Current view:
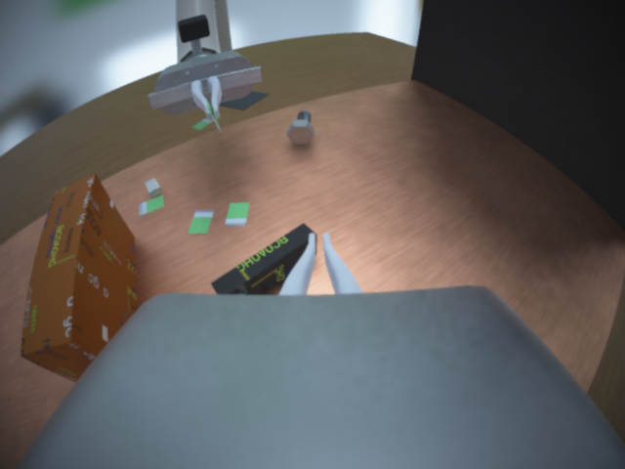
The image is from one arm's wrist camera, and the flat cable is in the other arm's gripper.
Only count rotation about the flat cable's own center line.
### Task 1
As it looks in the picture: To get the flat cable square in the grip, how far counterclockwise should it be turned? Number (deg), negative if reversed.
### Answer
-15

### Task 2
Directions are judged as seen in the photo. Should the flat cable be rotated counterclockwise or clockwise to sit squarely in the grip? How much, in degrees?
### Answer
Clockwise, 15 degrees

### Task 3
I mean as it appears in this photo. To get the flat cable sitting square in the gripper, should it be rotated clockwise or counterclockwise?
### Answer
Clockwise
